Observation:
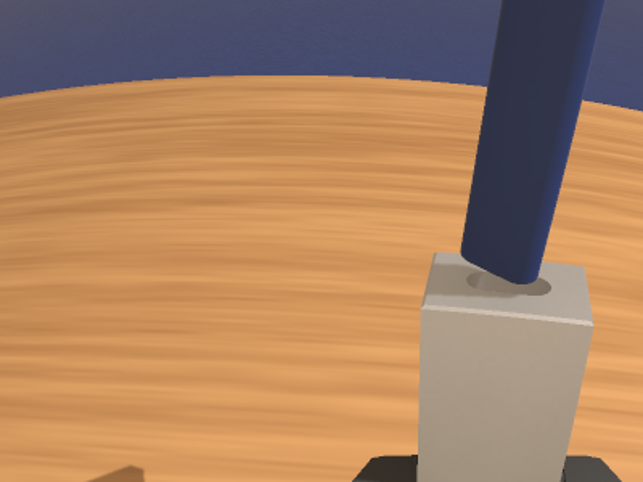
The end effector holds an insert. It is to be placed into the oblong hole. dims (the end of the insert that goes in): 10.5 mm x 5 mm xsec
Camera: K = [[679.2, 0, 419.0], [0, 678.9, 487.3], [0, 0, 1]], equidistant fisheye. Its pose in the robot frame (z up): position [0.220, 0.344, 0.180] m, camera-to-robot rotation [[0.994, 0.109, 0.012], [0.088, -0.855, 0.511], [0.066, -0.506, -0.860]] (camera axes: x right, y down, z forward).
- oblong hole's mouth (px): (509, 283)
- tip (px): (498, 265)
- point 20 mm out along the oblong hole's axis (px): (523, 131)
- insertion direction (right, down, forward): [-0.02, 0.69, 0.72]
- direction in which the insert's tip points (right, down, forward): [-0.10, 0.61, 0.79]
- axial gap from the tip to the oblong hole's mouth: 2.4 mm
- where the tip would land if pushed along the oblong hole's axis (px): (496, 282)
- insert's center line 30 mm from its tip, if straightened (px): (517, 24)

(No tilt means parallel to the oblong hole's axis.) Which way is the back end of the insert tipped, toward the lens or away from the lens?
Toward the lens

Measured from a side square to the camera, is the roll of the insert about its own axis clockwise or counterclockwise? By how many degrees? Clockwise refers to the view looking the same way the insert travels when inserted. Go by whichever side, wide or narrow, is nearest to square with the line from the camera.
clockwise, 24.6°

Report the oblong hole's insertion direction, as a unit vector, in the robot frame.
[0.07, -0.22, -0.97]

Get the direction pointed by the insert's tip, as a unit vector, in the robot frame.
[-0.02, -0.13, -0.99]

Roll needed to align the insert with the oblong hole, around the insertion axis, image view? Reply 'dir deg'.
ccw 28.6

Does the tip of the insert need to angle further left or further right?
Further right

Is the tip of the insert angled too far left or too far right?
Too far left
